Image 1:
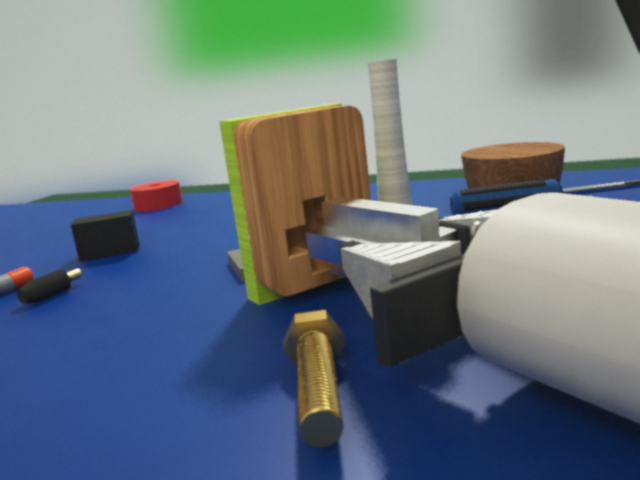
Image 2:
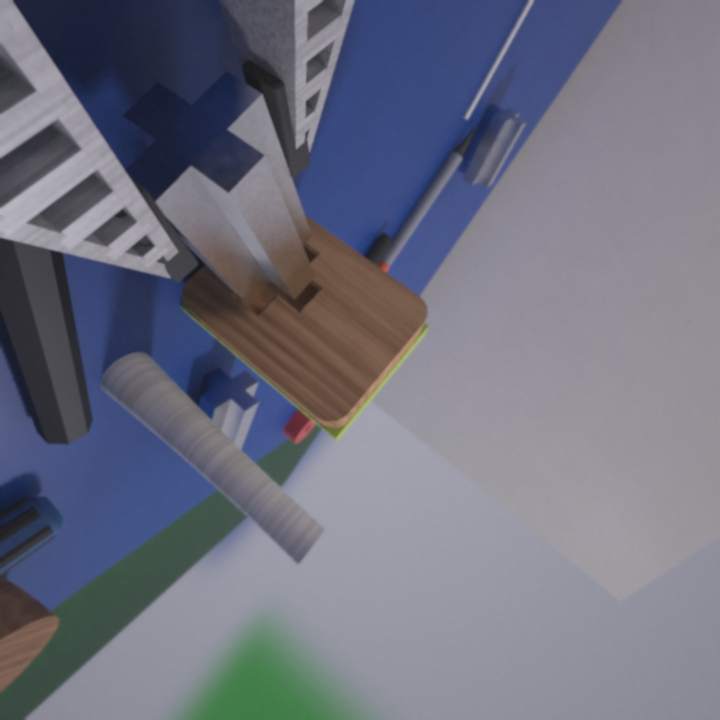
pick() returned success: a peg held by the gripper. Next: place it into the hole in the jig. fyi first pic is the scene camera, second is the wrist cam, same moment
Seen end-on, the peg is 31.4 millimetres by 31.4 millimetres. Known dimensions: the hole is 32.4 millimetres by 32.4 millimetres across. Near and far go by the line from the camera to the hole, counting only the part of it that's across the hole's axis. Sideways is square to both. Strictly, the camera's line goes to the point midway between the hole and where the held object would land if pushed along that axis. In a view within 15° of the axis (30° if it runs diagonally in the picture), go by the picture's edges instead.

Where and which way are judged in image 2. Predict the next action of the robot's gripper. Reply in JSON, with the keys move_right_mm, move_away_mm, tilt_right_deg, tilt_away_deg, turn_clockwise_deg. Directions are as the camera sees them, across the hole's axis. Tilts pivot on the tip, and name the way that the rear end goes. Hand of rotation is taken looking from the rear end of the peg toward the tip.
{"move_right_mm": 0.2, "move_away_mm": 1.8, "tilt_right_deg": 6, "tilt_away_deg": 3, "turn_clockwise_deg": 0}
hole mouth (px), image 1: (319, 235)
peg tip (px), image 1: (335, 235)
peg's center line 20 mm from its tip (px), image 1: (367, 241)
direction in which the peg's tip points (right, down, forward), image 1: [-0.64, -0.14, 0.75]
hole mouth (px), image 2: (276, 274)
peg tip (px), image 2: (270, 261)
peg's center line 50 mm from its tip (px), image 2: (198, 146)
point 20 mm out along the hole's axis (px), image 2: (263, 240)
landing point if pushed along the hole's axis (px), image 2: (277, 278)
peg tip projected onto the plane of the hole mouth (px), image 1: (321, 231)
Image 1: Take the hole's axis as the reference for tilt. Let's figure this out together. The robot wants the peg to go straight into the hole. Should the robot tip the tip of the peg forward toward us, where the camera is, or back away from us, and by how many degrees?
Back away from us, 6 degrees.
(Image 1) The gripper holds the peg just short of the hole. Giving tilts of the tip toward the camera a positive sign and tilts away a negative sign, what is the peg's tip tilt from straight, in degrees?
+6°
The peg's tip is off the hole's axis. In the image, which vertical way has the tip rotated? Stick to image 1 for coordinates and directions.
Down
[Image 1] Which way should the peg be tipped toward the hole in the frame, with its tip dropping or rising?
rising
